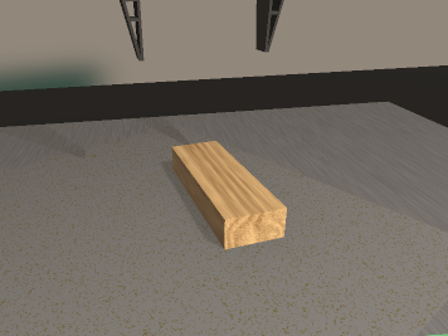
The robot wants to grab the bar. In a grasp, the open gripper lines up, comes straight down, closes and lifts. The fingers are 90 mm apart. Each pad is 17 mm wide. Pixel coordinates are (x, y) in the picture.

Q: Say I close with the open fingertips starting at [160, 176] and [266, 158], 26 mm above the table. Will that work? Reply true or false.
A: false
